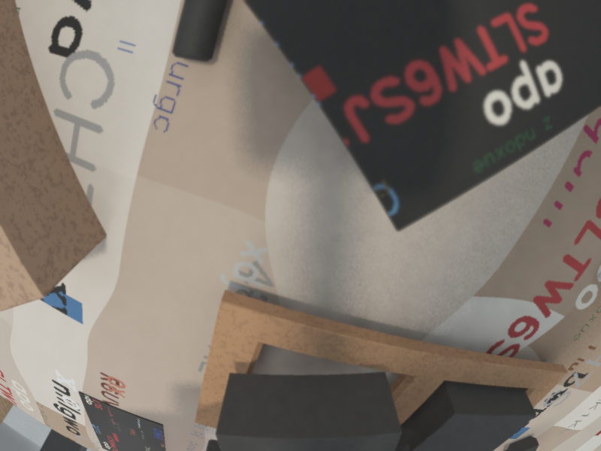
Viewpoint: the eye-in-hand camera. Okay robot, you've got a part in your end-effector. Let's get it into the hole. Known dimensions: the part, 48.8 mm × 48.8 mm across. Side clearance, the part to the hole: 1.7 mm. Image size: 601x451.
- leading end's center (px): (307, 419)
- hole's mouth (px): (313, 406)
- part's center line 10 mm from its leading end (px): (307, 441)
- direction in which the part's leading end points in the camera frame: [0.00, -0.35, 0.94]
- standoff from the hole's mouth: 7.2 mm
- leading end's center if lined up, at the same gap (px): (313, 422)
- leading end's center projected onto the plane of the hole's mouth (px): (307, 403)
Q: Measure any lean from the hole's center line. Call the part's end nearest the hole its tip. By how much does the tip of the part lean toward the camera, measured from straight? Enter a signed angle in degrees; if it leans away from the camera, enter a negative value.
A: -5°
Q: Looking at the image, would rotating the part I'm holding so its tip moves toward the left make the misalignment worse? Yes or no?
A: Yes
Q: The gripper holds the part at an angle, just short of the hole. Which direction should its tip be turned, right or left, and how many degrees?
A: Right, 2 degrees
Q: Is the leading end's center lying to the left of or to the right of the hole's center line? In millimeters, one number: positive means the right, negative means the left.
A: -2.2
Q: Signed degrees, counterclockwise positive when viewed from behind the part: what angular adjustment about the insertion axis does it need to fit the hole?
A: -19
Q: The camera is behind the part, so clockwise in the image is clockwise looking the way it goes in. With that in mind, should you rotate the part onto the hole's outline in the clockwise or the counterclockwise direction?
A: Rotate it in the clockwise direction.
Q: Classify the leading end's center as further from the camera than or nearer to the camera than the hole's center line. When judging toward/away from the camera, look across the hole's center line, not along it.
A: nearer
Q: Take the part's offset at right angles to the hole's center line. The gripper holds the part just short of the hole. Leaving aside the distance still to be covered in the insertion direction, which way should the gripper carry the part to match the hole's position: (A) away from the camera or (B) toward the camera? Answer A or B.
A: A
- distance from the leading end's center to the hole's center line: 3.2 mm
